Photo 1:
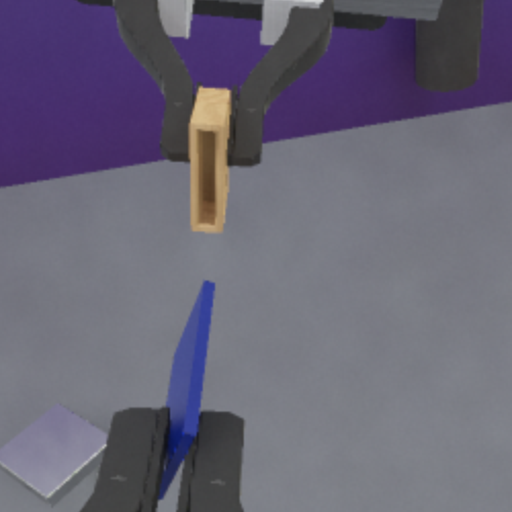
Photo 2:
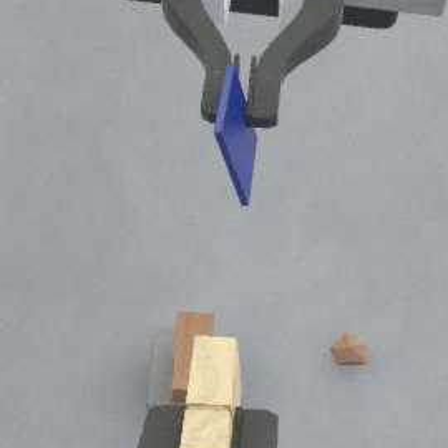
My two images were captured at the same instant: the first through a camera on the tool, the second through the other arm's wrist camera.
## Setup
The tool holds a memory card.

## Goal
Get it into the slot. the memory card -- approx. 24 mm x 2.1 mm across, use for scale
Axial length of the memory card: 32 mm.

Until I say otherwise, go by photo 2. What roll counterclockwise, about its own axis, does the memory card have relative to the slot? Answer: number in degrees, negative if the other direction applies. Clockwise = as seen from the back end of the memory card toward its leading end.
-16
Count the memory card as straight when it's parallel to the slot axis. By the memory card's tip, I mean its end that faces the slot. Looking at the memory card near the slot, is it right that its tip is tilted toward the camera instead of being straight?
Yes
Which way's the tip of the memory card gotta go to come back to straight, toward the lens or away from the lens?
Away
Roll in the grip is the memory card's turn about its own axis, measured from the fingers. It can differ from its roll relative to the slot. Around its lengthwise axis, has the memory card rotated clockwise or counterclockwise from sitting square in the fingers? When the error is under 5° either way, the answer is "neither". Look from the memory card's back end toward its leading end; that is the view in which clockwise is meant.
Clockwise
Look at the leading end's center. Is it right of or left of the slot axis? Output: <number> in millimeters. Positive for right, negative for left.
-2.3
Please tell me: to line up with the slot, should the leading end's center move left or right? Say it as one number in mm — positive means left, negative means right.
-2.3
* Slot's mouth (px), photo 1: [206, 181]
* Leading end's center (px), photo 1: [193, 320]
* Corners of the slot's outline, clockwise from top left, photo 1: [197, 131], [216, 132], [215, 226], [198, 225]
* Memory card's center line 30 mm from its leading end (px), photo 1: [173, 458]
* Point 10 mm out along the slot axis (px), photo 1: [203, 201]
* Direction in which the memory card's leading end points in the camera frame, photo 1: [0.01, -0.77, 0.64]
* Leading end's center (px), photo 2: [232, 171]
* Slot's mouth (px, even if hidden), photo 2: [220, 366]
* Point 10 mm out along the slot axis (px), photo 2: [224, 325]
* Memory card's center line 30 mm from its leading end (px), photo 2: [242, 106]
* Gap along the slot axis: 55.2 mm
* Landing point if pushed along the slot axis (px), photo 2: [210, 365]
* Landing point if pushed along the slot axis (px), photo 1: [216, 182]
